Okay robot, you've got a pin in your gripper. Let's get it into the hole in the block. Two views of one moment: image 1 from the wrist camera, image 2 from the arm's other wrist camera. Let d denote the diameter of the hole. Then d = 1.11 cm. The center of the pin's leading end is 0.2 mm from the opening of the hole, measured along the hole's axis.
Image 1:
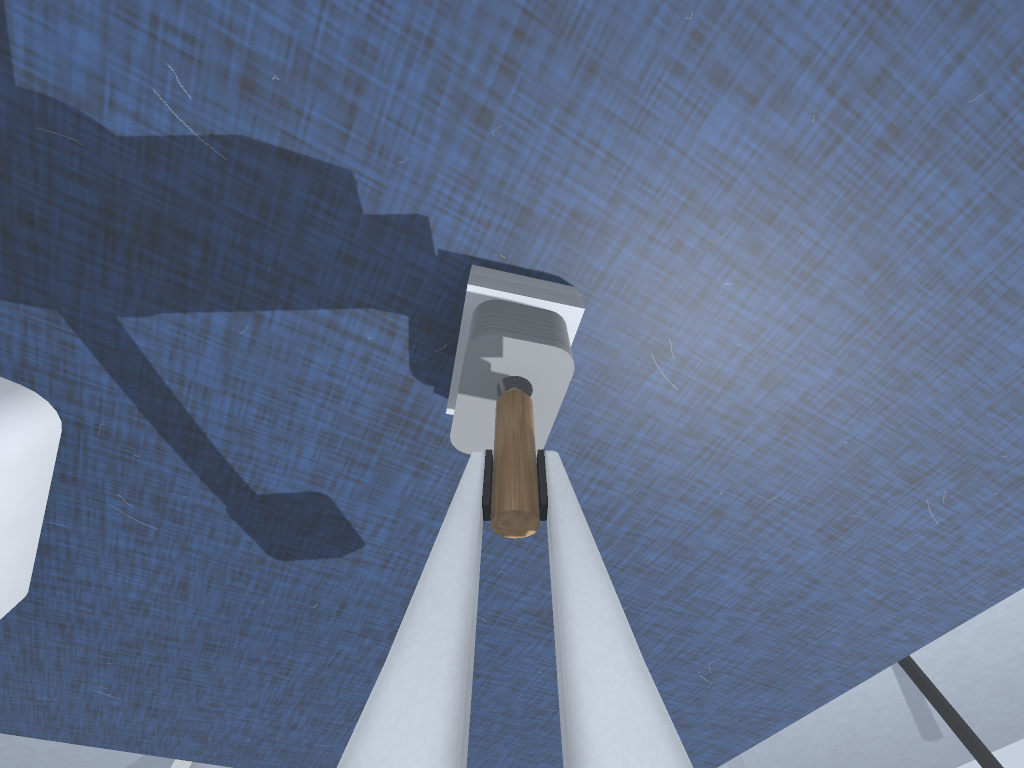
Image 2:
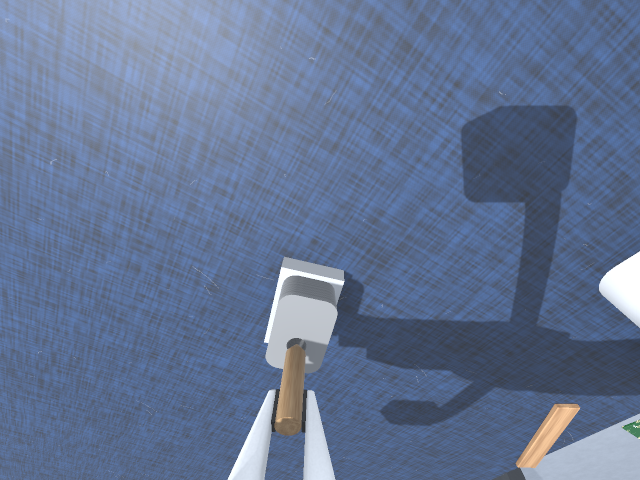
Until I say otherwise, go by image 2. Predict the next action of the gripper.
It's lined up and straight, so push it straight in.
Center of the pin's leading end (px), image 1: (514,390)
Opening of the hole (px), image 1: (514,390)
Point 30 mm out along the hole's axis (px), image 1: (514,468)
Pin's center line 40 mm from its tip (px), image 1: (515,503)
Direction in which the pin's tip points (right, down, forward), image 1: [-0.01, -0.62, 0.78]
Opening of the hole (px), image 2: (296,346)
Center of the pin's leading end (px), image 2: (296,346)
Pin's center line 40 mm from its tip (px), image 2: (289,414)
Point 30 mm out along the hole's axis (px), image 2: (291,393)
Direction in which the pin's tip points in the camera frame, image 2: [0.00, -0.35, 0.94]
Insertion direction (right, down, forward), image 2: [-0.01, -0.35, 0.94]
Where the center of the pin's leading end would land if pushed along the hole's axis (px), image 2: (296,345)
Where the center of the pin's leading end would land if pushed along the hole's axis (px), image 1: (514,390)
